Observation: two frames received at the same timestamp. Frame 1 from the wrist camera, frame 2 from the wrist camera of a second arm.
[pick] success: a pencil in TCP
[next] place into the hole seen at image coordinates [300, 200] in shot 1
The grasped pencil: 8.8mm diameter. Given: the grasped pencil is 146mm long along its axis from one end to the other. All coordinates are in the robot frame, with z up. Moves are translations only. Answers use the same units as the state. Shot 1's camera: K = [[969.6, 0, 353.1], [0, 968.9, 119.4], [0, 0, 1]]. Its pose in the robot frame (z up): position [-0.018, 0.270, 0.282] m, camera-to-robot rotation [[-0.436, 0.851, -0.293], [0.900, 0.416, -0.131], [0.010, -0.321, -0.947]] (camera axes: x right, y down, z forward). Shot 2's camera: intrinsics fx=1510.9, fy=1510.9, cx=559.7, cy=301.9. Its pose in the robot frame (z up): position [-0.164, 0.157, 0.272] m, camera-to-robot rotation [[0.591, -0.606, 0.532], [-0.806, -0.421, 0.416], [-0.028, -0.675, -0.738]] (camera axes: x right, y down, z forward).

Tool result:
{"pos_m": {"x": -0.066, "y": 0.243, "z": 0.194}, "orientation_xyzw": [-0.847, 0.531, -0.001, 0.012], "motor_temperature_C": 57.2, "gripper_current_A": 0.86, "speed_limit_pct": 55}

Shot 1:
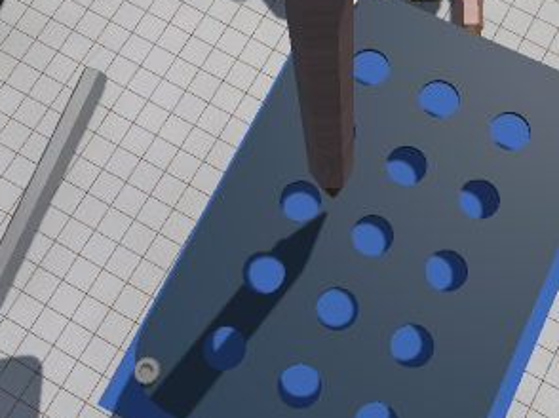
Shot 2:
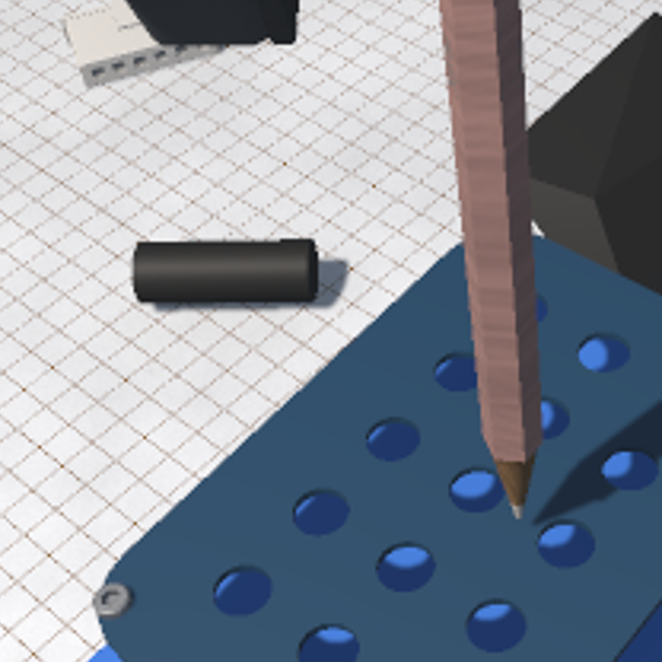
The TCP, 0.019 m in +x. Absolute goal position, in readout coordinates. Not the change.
{"x": -0.047, "y": 0.243, "z": 0.194}
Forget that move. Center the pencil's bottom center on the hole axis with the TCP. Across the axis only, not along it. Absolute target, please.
{"x": -0.063, "y": 0.236, "z": 0.194}
